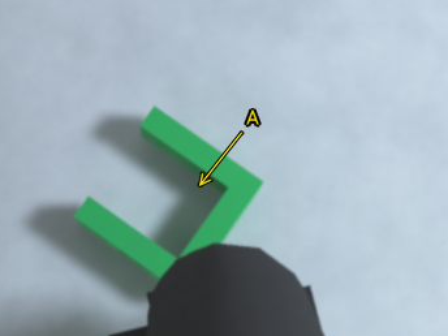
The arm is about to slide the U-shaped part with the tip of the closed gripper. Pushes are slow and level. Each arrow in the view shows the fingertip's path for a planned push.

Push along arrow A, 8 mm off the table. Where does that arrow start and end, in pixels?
From [241, 132] to [200, 184]

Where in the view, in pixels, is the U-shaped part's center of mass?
[179, 210]

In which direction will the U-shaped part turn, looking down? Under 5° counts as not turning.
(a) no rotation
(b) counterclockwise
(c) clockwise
a
